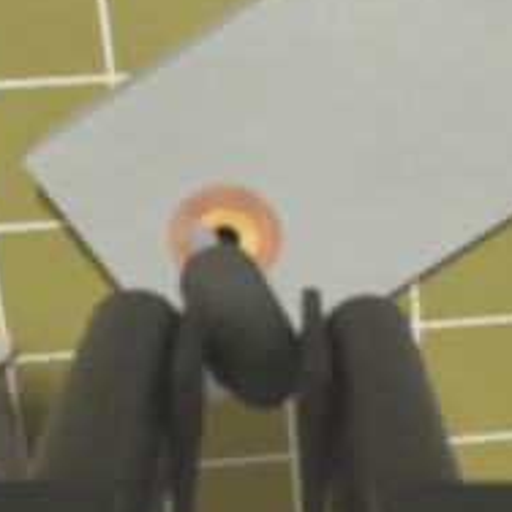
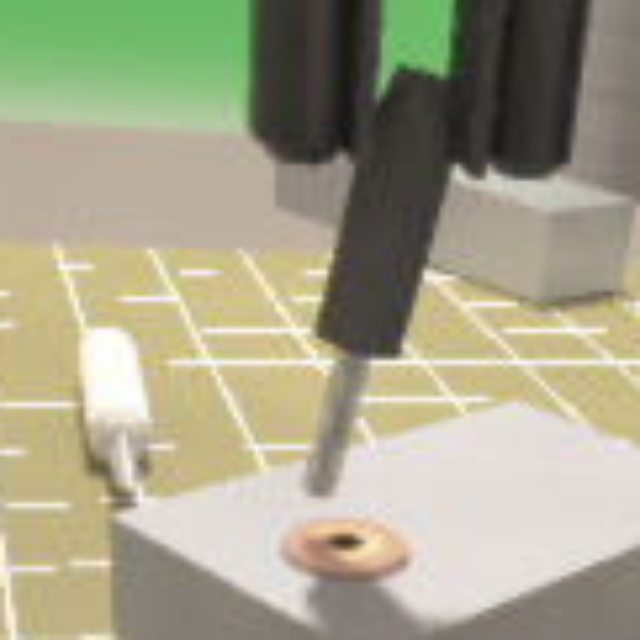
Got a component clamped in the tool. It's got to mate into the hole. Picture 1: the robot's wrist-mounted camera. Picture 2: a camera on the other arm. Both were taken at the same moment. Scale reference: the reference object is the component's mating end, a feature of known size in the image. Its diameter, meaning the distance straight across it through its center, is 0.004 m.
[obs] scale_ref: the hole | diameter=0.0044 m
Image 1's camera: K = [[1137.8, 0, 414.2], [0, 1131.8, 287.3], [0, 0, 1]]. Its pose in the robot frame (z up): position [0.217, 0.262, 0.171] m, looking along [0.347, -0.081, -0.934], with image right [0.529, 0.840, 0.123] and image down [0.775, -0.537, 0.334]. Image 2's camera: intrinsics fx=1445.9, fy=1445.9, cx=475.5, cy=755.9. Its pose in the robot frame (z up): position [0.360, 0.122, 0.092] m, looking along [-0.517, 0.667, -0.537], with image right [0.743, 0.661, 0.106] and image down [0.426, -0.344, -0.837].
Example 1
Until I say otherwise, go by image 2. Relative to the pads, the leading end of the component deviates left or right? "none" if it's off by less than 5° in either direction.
left

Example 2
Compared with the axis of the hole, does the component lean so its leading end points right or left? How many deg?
left, 11°

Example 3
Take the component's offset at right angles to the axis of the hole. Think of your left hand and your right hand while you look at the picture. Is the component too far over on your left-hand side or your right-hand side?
It's too far over on the left-hand side.

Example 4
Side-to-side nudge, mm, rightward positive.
3.6 mm

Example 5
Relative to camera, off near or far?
Far

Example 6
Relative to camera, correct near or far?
Near
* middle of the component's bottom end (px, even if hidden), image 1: (198, 236)
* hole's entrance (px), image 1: (225, 240)
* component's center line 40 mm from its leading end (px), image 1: (256, 357)
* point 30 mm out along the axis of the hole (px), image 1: (216, 320)
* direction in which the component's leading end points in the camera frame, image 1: [-0.31, -0.34, 0.89]
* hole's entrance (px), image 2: (345, 542)
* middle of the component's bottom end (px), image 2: (317, 493)
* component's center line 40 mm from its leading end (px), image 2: (413, 132)
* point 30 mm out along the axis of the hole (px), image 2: (362, 278)
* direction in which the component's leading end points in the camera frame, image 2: [-0.30, 0.82, 0.49]
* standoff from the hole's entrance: 5.0 mm
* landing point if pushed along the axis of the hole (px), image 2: (315, 534)
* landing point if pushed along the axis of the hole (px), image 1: (200, 225)

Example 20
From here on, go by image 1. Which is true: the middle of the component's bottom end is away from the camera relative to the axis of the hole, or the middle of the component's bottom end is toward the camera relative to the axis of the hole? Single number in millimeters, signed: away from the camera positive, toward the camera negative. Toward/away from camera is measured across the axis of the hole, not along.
-1.6

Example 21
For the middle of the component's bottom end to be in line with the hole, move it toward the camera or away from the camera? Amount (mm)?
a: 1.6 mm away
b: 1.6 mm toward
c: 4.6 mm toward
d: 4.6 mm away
a
